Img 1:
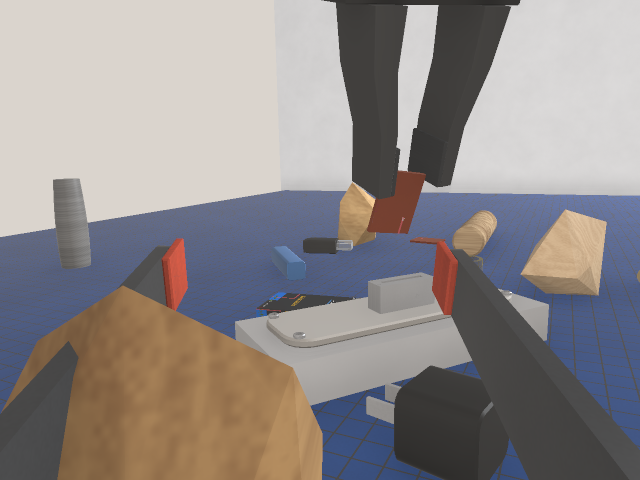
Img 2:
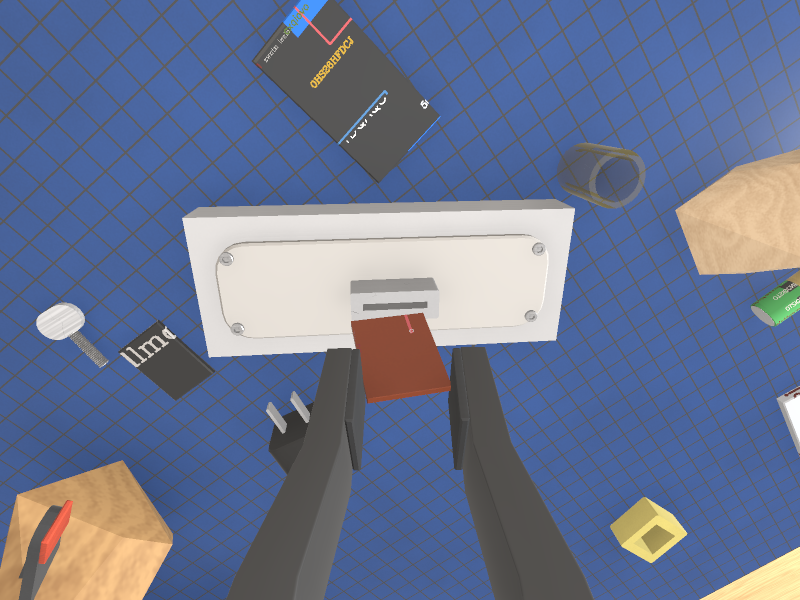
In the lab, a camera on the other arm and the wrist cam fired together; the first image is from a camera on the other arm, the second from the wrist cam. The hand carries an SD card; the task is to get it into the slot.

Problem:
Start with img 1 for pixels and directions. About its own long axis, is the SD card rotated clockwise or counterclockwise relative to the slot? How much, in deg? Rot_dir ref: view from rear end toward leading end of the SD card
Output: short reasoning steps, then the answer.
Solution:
Across its leading end, its midline runs from (367, 231) to (406, 233)
Matched to the slot, that would run from (367, 231) to (406, 233)
So it's rolled about 0°
Answer: 0°
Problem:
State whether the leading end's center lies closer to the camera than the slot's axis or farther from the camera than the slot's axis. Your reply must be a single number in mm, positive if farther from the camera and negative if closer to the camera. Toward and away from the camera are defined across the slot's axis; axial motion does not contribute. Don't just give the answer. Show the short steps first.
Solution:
Img 1: leading end at (387, 232), slot at (401, 279)
Img 2: leading end at (387, 318), slot at (395, 306)
Let g be the gap along the axis, d the offset away from img 1's camera, and s the offset to the right in img 1
s ≈ -7.2 mm
In img 1 it looks 23.3 mm out along the axis: 0.97 g + 0.26 d = 23.3
In img 2 it looks 3.5 mm out along the axis: 0.41 g - 0.64 d + 0.65 s = 3.5
Solving: g = 23.4 mm, d = 2.2 mm
Answer: +2.2
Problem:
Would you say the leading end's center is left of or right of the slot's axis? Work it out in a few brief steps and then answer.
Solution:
Leading end at (387, 232), slot at (401, 279)
Gap along the axis ≈ 23.5 mm
Pushed straight in, it lands at (387, 277)
Its miss has a component of 14.4 px left
Scale that way ≈ 1.99 px/mm
Offset = 14.4 / 1.99 = 7.2 mm
Answer: Left
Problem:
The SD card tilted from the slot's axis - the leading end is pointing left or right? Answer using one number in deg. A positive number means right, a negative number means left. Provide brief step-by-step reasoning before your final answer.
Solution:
Leading end at (387, 232)
30 mm back along its center line: (404, 175)
If it were straight, that would be at (387, 172)
The difference has a component of 16.8 px right
At about 2.08 px/mm, that's 16.8 / 2.08 = 8.1 mm
Its rear end leans asin(8.1 / 30) = 16° that way, so its leading end points left
Answer: -16
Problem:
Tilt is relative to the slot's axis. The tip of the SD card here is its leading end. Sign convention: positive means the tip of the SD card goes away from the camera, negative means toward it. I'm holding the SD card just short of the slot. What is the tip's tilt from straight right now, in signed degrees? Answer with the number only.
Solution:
9
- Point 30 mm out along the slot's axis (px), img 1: (402, 220)
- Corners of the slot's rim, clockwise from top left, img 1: (380, 281), (419, 275), (423, 276), (383, 283)
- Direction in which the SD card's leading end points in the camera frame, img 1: [-0.22, 0.91, 0.36]
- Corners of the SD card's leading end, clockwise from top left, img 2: (350, 320), (422, 312), (422, 317), (350, 325)
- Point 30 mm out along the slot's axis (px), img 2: (403, 343)
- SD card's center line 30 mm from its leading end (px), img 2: (408, 389)
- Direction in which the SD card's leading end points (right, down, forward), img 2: [-0.22, -0.63, 0.75]
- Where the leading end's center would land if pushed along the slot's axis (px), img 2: (383, 291)
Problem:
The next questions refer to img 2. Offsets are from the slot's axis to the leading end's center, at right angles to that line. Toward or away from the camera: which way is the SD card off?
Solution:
Toward the camera
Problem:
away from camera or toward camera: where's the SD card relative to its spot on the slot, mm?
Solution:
toward camera, 6.7 mm
